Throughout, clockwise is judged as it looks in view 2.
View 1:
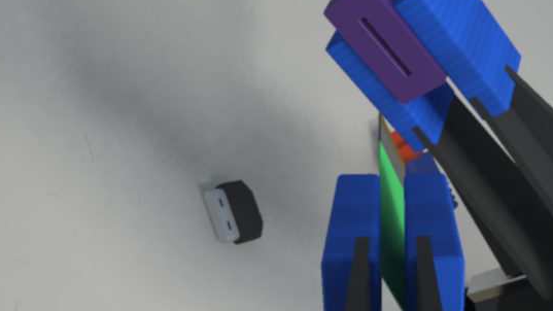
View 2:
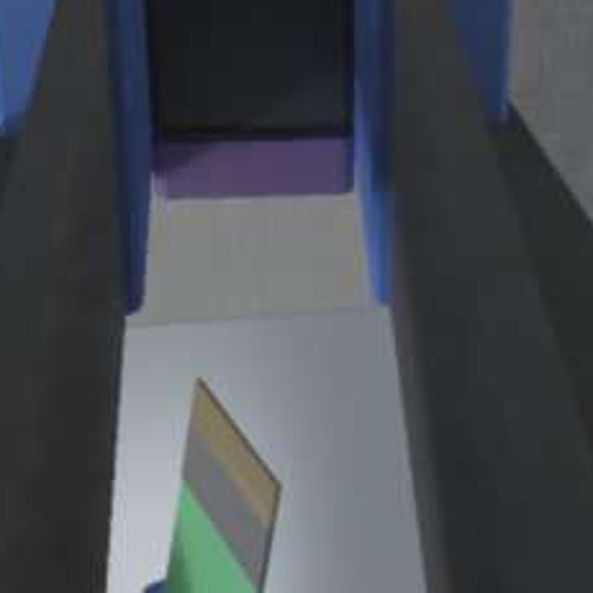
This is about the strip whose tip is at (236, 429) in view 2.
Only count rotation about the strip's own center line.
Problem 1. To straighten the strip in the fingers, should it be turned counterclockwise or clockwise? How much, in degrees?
counterclockwise, 18°
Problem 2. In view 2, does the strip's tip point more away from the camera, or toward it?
toward
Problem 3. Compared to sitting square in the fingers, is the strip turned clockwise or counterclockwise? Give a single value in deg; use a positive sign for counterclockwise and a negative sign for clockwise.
-18
